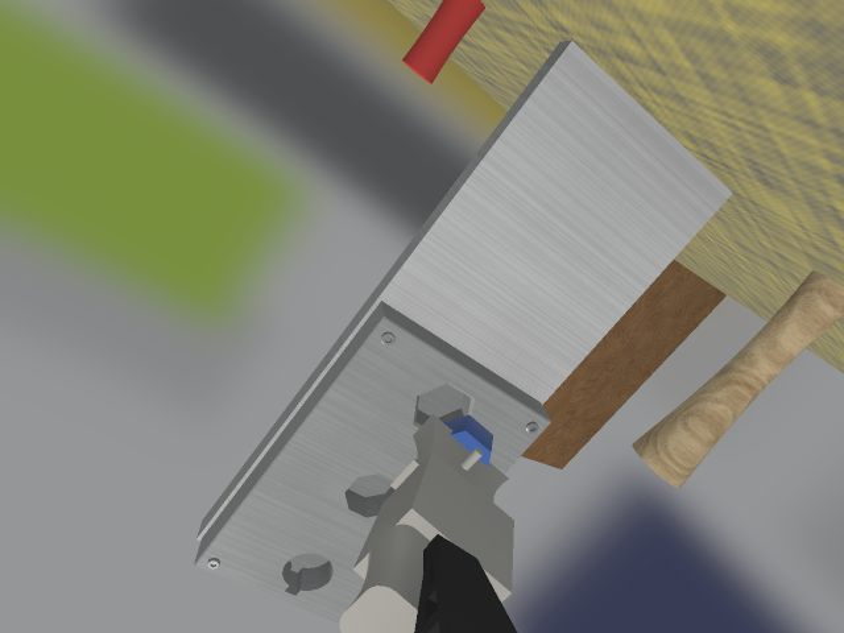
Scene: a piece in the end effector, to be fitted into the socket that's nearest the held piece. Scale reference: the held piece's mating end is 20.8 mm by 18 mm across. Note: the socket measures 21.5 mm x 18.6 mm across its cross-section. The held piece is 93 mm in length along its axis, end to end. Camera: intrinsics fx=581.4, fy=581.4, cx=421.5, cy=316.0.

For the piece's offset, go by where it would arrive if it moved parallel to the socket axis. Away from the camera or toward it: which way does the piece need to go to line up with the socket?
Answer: toward

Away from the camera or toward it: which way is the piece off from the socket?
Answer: away

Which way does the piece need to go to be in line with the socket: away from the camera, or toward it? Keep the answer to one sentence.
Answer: It needs to go toward the camera.

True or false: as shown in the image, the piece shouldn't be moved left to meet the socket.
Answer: False

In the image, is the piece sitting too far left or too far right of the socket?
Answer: Right

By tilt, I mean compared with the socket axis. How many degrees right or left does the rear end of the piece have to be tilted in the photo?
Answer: 13° right.

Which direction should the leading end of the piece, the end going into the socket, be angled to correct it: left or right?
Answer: left

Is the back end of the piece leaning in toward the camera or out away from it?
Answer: toward
